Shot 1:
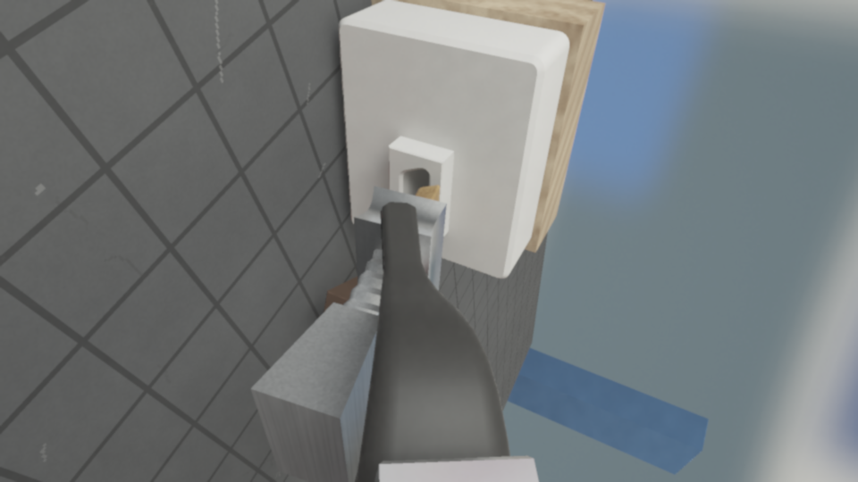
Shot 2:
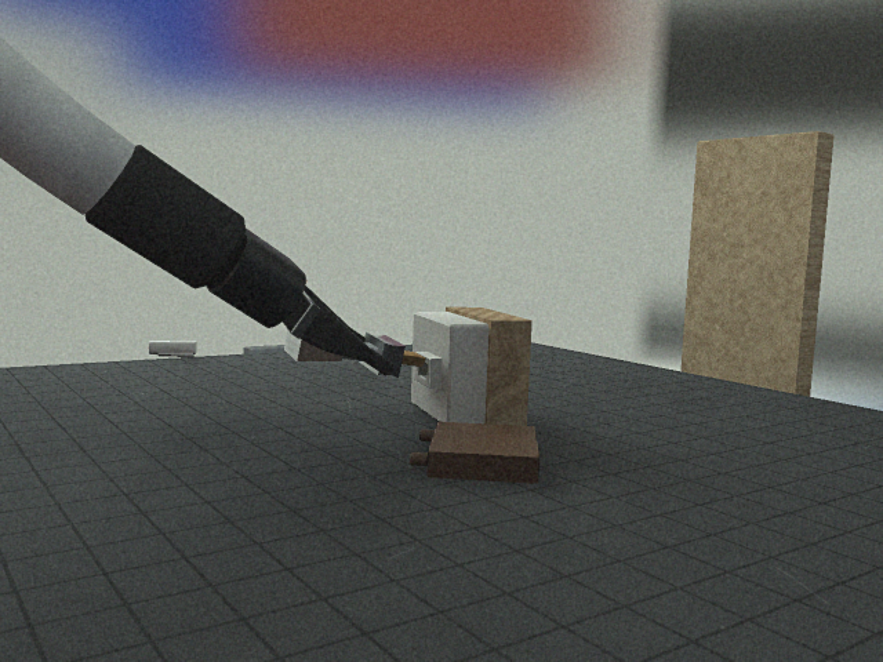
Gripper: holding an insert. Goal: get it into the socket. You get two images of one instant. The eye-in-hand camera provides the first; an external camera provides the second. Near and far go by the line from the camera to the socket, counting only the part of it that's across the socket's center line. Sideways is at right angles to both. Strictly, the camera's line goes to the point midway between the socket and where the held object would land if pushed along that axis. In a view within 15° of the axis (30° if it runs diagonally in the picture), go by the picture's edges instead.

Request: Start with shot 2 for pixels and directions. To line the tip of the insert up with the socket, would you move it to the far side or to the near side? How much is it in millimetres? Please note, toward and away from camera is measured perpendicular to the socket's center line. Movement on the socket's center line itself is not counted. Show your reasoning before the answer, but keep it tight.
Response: Shot 2: leading end at (419, 360), socket at (422, 369)
Shot 1: leading end at (428, 205), socket at (414, 196)
Let g be the gap along the axis, d the offset away from shot 2's camera, and s the offset downward in shot 2
s ≈ -5.7 mm
In shot 2 it looks 1.3 mm out along the axis: 0.95 g + 0.3 d = 1.3
In shot 1 it looks -1.1 mm out along the axis: 0.68 g - 0.53 d + 0.51 s = -1.1
Solving: g = 1.7 mm, d = -1.2 mm
Answer: 1.2 mm to the far side

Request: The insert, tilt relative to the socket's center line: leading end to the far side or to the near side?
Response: Far side

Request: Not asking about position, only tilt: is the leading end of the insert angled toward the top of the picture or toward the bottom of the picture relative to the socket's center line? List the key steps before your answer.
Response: Leading end at (419, 360)
50 mm back along its center line: (339, 348)
If it were straight, that would be at (336, 361)
The difference has a component of 13.4 px toward the top of the picture
At about 1.75 px/mm, that's 13.4 / 1.75 = 7.7 mm
Its tail end leans asin(7.7 / 50) = 9° that way, so its leading end points toward the bottom of the picture
Answer: Down

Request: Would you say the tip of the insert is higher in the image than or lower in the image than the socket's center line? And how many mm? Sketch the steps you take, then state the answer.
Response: Leading end at (419, 360), socket at (422, 369)
Gap along the axis ≈ 1.8 mm
Pushed straight in, it lands at (422, 360)
Its miss has a component of 9.5 px toward the top of the picture
Scale that way ≈ 1.68 px/mm
Offset = 9.5 / 1.68 = 5.7 mm
Answer: 5.7 mm higher

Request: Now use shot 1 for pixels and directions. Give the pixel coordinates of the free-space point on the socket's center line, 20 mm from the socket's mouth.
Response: (379, 232)

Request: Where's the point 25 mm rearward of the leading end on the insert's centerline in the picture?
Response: (399, 263)

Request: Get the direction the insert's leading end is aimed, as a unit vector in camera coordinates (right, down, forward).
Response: [0.30, -0.64, 0.70]

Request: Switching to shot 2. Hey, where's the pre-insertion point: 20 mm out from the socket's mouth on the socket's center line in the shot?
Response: (389, 370)

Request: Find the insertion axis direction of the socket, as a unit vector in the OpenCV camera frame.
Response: [0.94, 0.00, 0.33]

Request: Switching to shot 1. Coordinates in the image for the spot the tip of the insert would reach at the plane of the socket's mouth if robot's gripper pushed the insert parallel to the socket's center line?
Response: (431, 202)

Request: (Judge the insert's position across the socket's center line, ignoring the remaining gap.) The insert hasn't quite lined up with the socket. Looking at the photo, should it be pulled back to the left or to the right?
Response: It should be pulled back to the left.

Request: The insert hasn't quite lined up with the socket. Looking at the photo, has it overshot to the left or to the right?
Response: It has overshot to the right.
